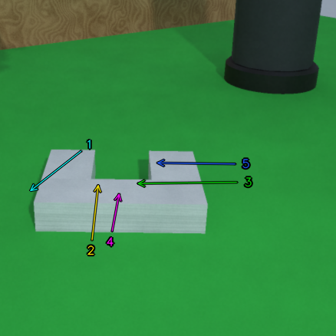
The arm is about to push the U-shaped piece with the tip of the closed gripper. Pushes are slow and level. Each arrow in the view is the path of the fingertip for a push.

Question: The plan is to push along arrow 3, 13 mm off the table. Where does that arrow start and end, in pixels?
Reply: From (237, 182) to (138, 183)

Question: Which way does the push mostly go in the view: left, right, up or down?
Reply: left

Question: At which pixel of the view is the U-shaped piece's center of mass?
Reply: (121, 191)

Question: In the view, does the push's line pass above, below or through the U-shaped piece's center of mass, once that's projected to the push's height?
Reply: Through it

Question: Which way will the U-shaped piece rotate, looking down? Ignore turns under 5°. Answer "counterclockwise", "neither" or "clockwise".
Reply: neither
